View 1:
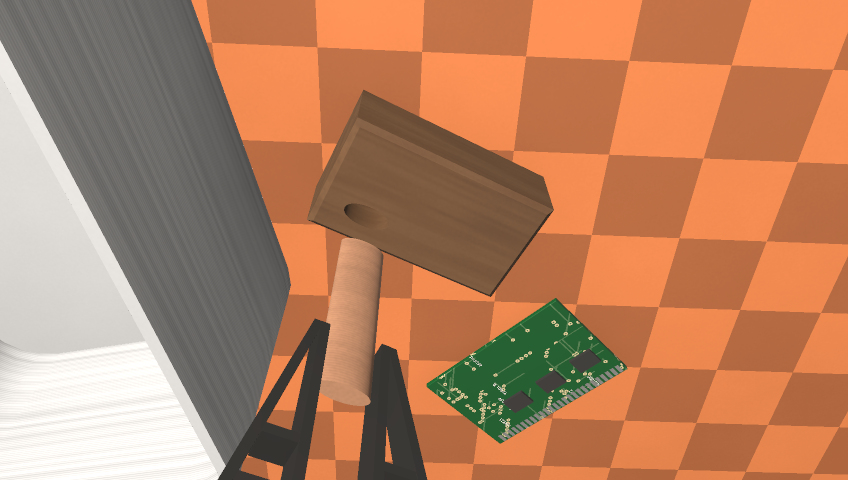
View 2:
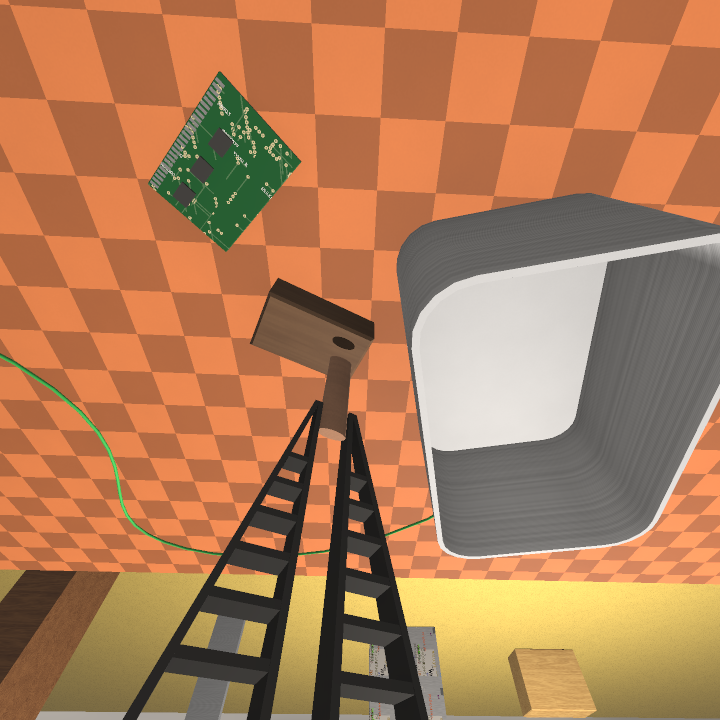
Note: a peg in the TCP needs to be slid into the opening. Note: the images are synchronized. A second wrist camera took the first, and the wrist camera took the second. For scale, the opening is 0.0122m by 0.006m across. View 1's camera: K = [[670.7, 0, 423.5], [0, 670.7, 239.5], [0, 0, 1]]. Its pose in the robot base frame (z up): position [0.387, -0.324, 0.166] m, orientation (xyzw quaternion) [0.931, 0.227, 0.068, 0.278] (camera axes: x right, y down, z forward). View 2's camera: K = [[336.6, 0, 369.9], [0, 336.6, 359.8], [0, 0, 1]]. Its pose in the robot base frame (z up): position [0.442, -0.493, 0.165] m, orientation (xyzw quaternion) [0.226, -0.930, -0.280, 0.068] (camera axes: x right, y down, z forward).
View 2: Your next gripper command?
Shift the peg 0.6 mm towards the camera. Then guide it straight in.
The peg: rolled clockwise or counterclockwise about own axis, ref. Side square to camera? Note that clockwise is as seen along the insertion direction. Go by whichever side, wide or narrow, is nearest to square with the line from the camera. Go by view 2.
Clockwise
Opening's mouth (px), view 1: [366, 216]
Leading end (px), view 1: [362, 249]
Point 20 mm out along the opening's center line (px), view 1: [360, 261]
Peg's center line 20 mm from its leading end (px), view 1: [355, 302]
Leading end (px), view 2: [340, 361]
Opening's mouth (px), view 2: [343, 343]
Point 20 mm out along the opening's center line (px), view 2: [340, 365]
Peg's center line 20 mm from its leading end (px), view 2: [337, 388]
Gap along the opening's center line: 15.7 mm
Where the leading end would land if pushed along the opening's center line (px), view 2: [343, 344]
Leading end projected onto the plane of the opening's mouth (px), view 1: [367, 214]
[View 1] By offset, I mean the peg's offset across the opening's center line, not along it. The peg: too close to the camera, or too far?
Too close
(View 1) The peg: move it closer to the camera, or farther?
Farther
